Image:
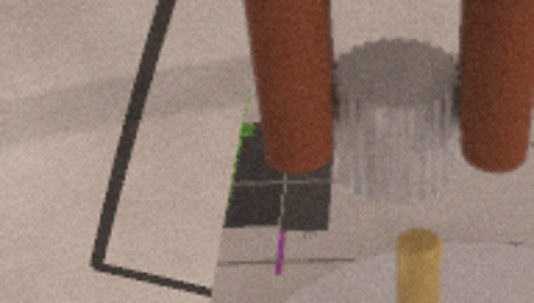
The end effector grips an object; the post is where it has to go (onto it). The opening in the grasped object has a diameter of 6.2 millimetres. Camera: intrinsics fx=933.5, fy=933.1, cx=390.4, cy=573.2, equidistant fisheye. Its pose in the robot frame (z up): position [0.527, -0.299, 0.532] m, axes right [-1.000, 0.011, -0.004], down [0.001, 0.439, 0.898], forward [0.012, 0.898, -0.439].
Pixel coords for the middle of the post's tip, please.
[419, 240]

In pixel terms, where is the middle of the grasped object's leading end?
[396, 167]

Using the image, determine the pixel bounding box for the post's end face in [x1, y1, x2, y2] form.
[400, 228, 437, 252]

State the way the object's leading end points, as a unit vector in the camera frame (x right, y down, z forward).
[0.01, 0.40, 0.92]

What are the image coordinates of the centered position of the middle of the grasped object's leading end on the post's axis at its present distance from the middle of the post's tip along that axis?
[420, 180]

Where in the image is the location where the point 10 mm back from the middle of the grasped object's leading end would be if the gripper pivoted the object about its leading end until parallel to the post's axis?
[396, 100]

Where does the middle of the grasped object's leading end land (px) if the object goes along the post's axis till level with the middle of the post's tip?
[397, 226]

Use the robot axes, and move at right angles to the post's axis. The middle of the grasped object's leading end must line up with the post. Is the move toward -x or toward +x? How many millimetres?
-x, 2.7 mm

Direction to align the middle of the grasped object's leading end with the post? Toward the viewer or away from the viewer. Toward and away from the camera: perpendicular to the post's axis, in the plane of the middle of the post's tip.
Toward

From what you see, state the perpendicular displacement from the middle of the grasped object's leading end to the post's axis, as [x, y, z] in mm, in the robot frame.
[-2.7, 0.0, 2.6]

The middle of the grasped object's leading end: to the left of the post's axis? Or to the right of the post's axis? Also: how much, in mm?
Left, 2.8 mm

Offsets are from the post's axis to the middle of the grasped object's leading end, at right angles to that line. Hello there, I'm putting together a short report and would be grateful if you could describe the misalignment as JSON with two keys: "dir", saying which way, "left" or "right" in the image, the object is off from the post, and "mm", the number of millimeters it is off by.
{"dir": "left", "mm": 2.8}

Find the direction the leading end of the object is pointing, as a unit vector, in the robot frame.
[0.00, 1.00, -0.05]
